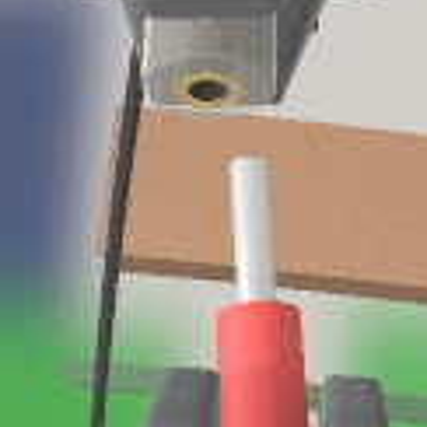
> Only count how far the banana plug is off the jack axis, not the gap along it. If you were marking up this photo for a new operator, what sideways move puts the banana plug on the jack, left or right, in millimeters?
Left, 4.6 mm
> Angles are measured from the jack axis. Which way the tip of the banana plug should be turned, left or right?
It should be turned to the right.
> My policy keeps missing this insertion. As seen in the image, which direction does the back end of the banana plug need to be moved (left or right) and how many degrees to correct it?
Left, 4 degrees
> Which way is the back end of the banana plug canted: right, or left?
It's canted right.
